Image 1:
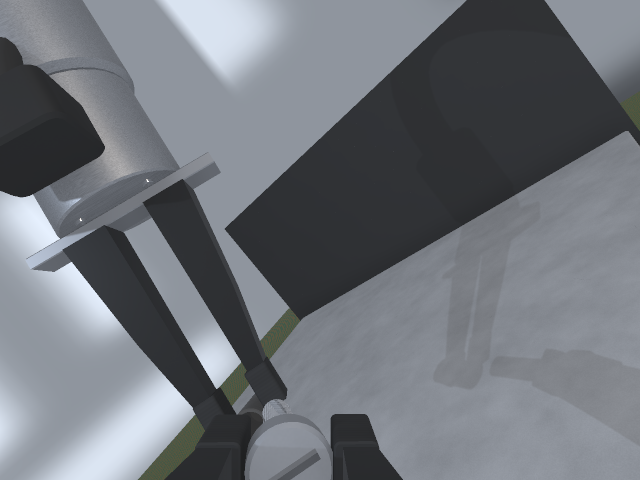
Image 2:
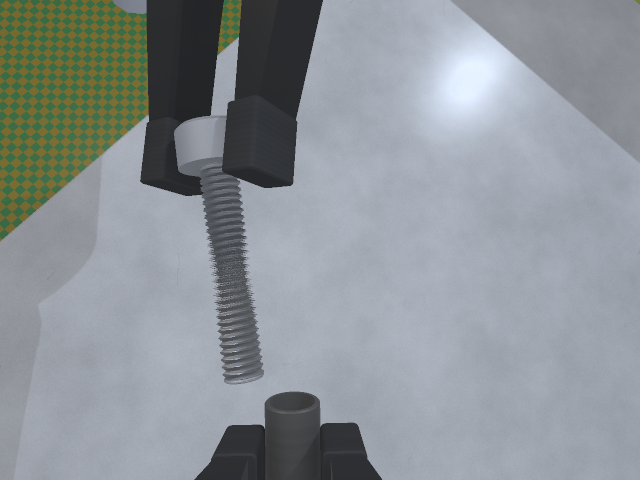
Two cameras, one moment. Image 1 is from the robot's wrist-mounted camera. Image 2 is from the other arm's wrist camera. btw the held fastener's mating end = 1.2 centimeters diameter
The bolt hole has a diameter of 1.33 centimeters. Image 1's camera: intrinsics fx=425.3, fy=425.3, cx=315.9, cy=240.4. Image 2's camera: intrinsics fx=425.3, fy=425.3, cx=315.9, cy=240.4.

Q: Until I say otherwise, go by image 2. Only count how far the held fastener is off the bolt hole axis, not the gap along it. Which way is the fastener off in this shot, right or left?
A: It's off to the left.

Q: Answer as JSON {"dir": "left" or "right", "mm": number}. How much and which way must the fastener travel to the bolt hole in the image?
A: {"dir": "right", "mm": 13.7}

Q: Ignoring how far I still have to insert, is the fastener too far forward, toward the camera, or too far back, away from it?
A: It's too far back.

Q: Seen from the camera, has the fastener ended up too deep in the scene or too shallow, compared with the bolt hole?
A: Too deep

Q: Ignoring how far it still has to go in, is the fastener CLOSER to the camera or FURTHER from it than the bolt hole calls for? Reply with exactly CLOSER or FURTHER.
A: FURTHER

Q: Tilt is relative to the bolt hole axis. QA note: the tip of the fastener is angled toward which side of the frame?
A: Right

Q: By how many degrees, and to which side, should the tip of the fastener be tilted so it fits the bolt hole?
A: 6° to the left

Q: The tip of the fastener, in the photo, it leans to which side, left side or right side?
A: right

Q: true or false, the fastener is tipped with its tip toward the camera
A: true

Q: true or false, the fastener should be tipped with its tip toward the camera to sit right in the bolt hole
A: false

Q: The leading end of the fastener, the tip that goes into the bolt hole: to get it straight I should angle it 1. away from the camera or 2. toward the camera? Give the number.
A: 1
